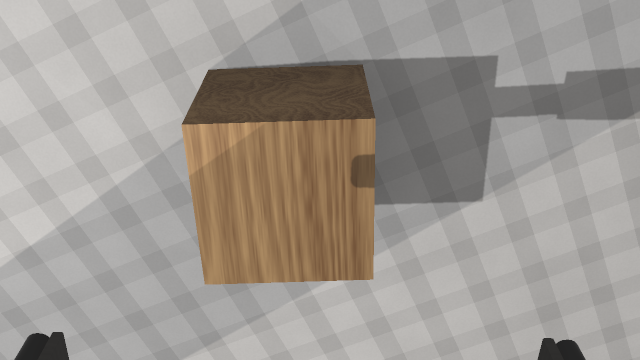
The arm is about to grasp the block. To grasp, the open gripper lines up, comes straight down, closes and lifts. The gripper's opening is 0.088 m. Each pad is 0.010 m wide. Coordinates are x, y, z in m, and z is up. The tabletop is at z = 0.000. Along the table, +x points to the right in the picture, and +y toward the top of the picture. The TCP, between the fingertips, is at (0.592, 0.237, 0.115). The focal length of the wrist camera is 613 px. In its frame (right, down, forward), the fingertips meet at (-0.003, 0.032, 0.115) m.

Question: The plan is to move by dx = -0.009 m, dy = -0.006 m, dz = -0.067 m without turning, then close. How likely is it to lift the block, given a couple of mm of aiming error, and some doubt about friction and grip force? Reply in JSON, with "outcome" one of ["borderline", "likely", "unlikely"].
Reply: {"outcome": "borderline"}

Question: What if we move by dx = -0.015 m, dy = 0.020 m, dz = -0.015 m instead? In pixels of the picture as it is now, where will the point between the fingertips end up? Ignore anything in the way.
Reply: (227, 222)

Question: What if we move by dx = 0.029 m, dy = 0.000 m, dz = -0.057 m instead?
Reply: (413, 201)
